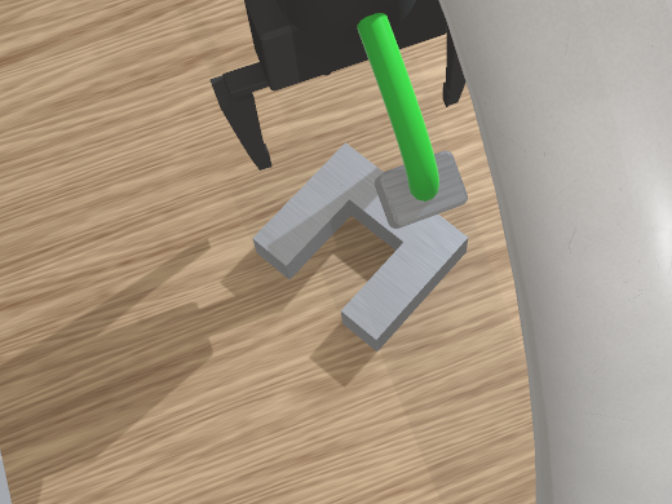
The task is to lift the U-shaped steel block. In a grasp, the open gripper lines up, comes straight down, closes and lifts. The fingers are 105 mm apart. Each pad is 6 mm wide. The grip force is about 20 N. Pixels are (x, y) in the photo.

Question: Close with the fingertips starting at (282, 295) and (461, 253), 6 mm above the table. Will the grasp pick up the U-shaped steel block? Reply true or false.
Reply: false
